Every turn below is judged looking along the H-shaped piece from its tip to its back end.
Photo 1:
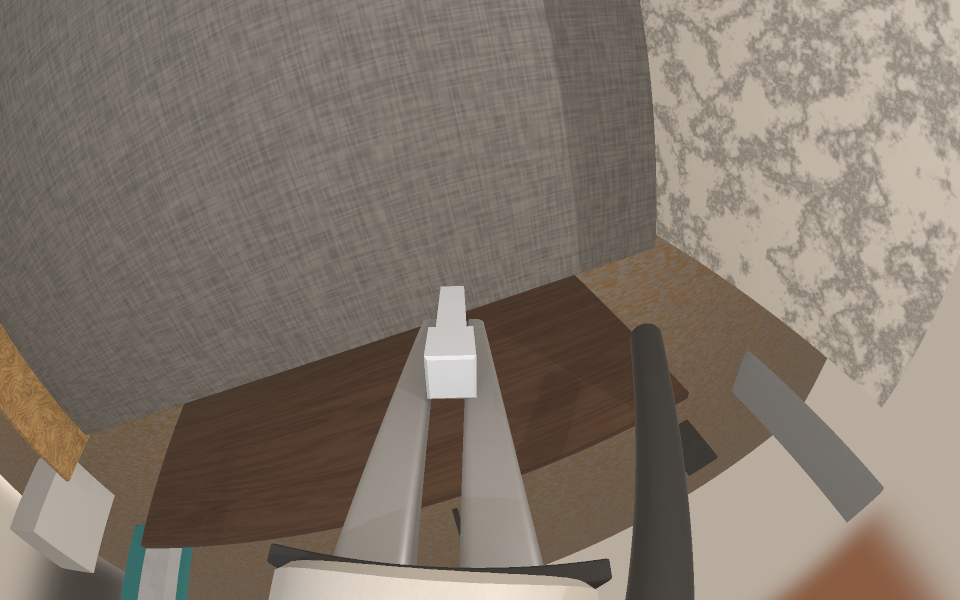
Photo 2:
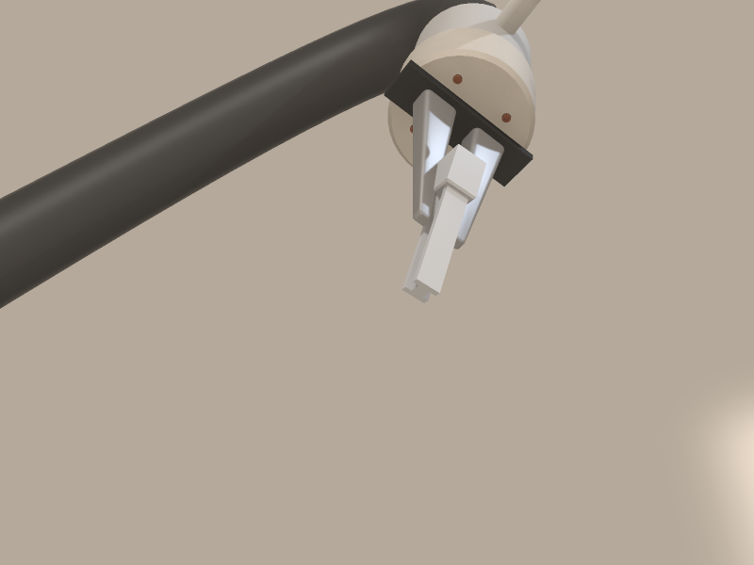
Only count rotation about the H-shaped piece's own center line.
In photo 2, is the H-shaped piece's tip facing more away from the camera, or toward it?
toward
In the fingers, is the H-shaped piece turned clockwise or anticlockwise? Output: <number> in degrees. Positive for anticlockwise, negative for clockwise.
0
